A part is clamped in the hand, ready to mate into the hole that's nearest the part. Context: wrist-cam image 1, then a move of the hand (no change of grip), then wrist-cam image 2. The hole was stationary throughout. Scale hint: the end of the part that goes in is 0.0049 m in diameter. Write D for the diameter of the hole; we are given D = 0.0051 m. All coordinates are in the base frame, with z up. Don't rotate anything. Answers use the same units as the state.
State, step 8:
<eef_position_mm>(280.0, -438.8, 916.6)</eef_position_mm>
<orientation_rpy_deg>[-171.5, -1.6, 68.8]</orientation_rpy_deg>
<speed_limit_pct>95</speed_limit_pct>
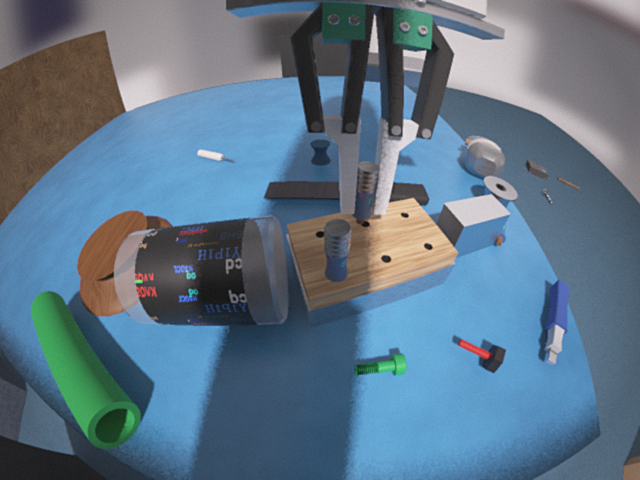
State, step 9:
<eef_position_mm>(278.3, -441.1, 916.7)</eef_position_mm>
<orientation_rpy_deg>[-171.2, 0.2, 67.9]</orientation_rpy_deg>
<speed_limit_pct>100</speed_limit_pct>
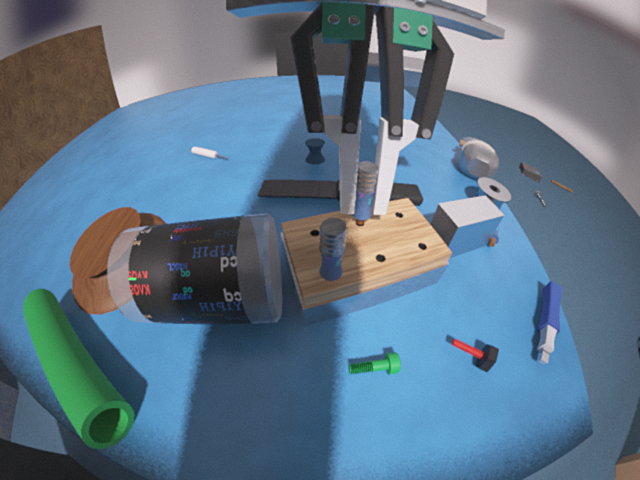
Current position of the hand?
(278.3, -441.1, 916.7)

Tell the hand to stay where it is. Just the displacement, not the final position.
(0.0, 0.0, 0.0)

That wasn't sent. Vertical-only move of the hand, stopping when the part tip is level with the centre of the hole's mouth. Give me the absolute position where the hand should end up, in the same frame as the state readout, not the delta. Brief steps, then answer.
Now at (278.3, -441.1, 916.7)
Move by (0.0, 0.0, -1.2)
x: 278.3 + 0.0 = 278.3
y: -441.1 + 0.0 = -441.1
z: 916.7 - 1.2 = 915.5
Answer: (278.3, -441.1, 915.5)
